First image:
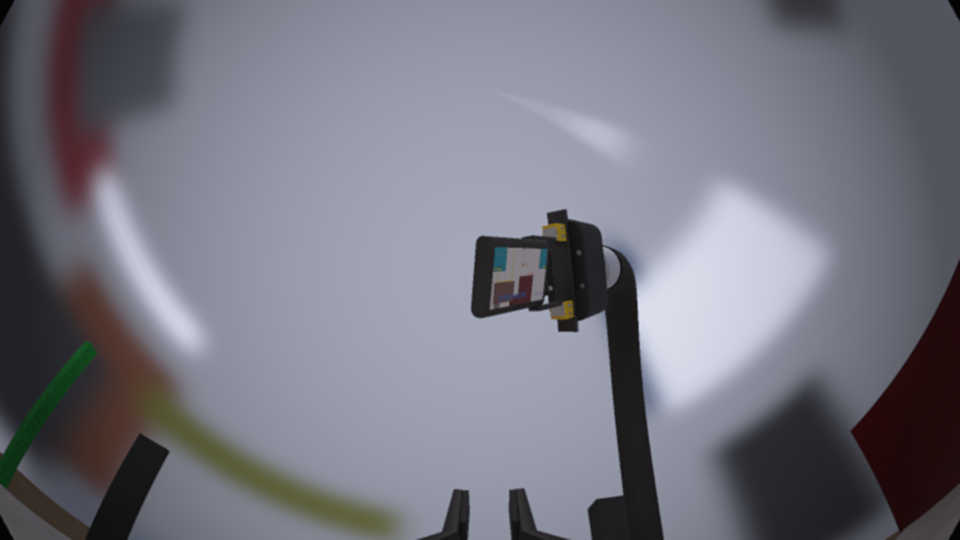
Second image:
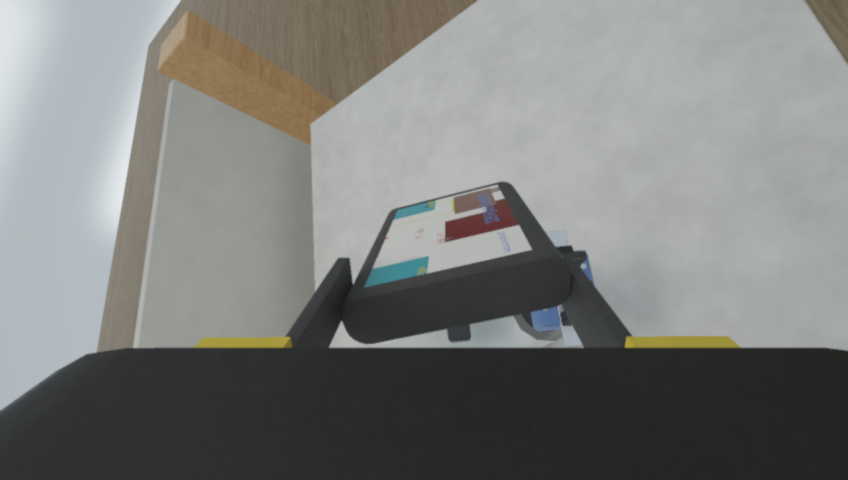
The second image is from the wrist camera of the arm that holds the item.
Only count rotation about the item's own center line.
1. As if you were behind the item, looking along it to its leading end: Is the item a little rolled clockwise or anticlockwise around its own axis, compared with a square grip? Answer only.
Anticlockwise

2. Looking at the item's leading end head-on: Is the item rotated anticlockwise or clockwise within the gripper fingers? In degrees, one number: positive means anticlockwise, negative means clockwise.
-13

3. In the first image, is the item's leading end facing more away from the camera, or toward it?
Toward

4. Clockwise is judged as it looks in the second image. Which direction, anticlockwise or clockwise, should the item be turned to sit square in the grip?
Clockwise
